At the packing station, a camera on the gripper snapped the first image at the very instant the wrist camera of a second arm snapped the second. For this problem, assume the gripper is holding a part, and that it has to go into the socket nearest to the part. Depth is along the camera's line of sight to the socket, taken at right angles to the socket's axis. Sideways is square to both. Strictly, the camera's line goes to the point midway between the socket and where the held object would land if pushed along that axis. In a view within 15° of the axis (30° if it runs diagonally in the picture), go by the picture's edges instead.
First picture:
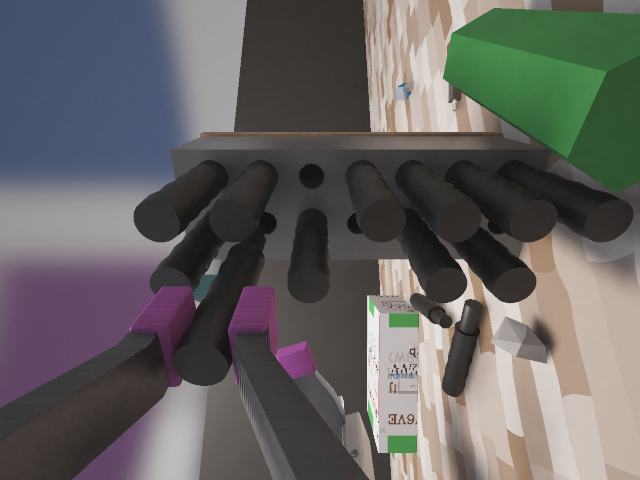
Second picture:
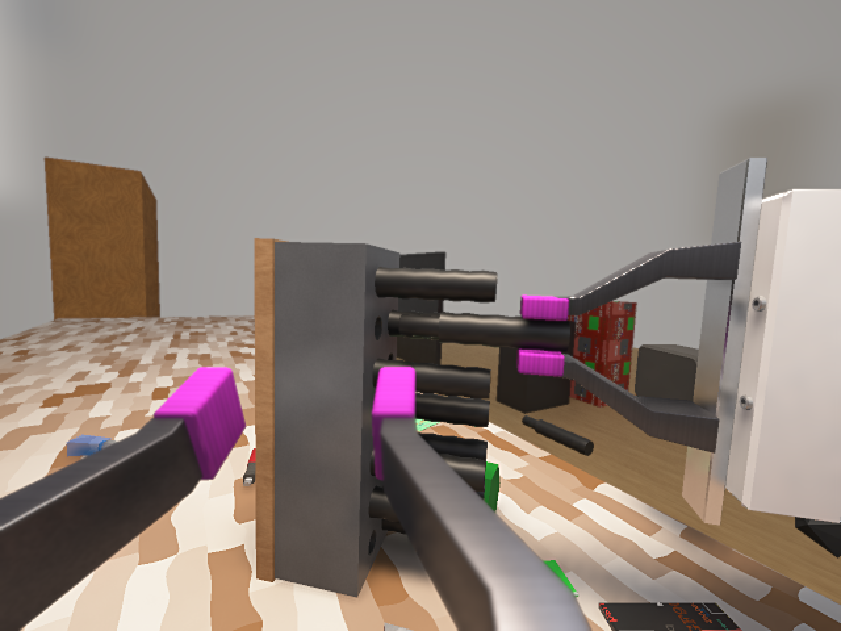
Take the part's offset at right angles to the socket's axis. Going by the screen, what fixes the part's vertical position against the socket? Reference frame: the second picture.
Bring it lower

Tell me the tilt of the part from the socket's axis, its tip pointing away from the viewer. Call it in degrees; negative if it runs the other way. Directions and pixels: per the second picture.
0

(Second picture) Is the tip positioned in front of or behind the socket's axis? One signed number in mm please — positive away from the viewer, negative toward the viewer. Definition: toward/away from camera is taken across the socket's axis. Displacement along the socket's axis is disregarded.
-3.0

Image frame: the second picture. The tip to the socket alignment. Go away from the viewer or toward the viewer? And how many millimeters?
away, 3.0 mm
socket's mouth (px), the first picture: (265, 223)
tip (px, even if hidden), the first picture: (254, 239)
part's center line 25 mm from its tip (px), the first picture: (242, 268)
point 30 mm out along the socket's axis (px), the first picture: (252, 253)
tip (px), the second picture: (401, 324)
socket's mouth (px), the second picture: (378, 328)
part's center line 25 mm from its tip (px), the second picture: (457, 328)
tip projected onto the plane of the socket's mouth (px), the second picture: (376, 323)
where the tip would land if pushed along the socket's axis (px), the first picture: (259, 228)
